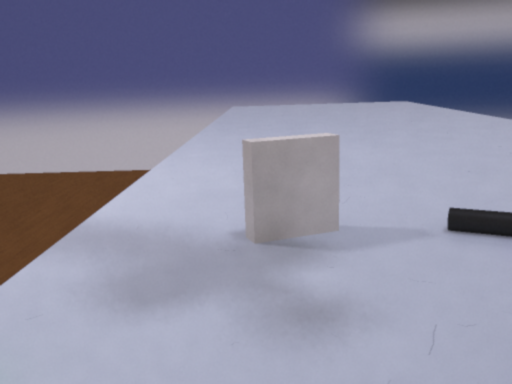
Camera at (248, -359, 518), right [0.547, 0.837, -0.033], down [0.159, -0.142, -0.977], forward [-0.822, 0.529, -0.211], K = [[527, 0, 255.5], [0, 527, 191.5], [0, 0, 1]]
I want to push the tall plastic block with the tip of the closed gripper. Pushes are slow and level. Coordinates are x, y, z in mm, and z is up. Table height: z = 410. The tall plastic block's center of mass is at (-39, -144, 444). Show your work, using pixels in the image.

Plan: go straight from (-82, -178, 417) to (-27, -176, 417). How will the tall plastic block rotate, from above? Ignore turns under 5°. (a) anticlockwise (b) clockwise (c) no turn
Center of mass: (292, 186)
Path: (221, 220) to (266, 236)
Looking along the push, its line passes 32 mm right of the center of mass.
Pushing on the right turns it counterclockwise.
Answer: a
